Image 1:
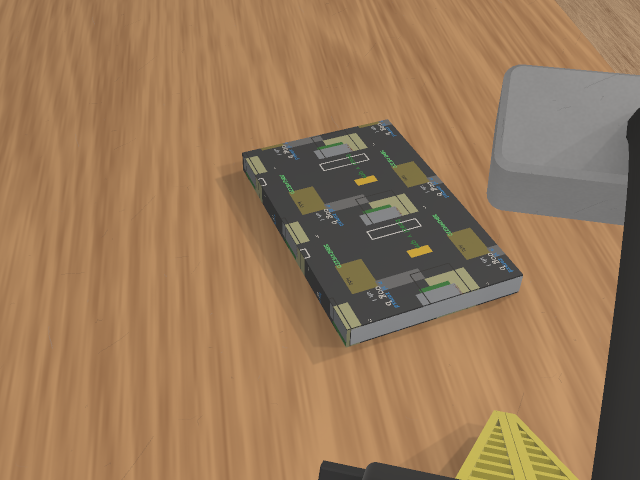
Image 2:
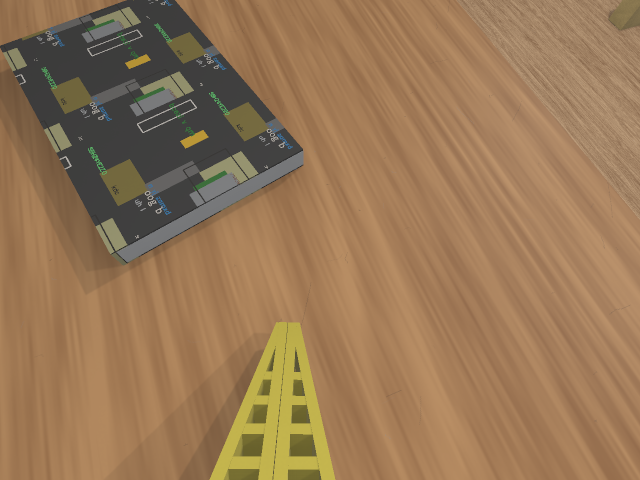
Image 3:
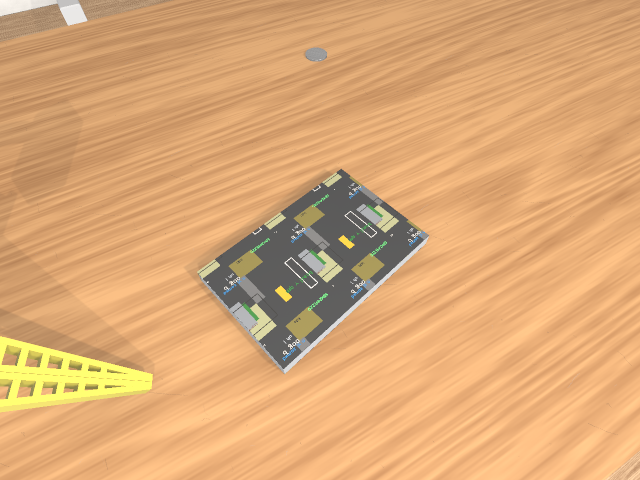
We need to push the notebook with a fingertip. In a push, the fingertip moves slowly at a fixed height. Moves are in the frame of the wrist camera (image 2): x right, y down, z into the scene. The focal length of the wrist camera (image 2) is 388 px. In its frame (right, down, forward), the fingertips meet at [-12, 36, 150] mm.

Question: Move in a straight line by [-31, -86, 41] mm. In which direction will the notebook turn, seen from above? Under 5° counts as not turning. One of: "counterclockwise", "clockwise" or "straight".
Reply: counterclockwise

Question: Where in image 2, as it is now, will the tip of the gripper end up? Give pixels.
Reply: [232, 136]

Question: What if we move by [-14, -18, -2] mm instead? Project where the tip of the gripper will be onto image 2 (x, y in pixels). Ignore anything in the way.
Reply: [251, 287]

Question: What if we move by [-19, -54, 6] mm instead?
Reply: [240, 193]

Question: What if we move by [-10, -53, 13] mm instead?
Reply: [266, 199]
